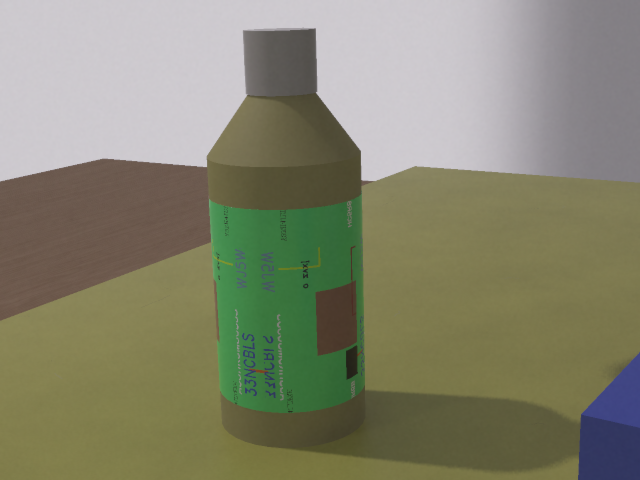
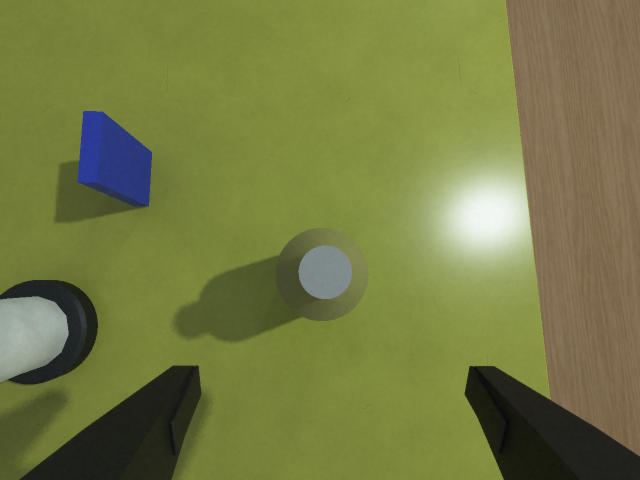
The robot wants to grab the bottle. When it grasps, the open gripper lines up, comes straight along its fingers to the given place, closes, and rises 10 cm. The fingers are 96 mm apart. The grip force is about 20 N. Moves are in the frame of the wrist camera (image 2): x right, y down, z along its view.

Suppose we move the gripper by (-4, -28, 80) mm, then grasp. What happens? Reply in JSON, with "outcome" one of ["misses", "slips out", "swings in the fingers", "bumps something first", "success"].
{"outcome": "success"}

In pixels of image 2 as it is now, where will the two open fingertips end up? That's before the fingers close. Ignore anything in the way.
(239, 276) and (404, 278)
